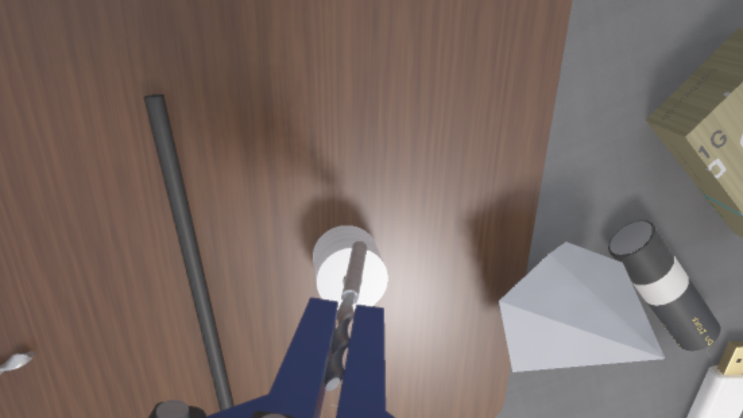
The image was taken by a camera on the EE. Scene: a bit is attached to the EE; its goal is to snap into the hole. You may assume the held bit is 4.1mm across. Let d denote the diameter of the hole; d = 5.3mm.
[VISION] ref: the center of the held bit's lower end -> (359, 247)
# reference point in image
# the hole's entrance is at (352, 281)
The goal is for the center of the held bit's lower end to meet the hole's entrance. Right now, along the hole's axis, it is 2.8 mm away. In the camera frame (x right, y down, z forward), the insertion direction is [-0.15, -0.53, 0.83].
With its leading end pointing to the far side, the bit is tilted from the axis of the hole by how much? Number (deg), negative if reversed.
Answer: -1
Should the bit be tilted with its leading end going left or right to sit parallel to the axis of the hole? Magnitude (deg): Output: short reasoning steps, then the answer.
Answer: Leading end at (359, 247)
50 mm back along its center line: (335, 369)
If it were straight, that would be at (394, 350)
The difference has a component of 62.3 px left
At about 5.21 px/mm, that's 62.3 / 5.21 = 12.0 mm
Its tail end leans asin(12.0 / 50) = 14° that way, so its leading end points right
Answer: left, 14 degrees
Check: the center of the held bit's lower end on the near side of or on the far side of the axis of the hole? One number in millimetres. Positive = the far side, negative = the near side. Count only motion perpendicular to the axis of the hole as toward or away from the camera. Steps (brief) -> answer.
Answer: Leading end at (359, 247), hole at (352, 281)
Gap along the axis ≈ 2.8 mm
Pushed straight in, it lands at (358, 243)
Its miss has a component of 34.5 px to the near side
Scale that way ≈ 3.41 px/mm
Offset = 34.5 / 3.41 = 10.1 mm
Answer: -10.1
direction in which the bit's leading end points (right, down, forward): [0.08, -0.61, 0.79]
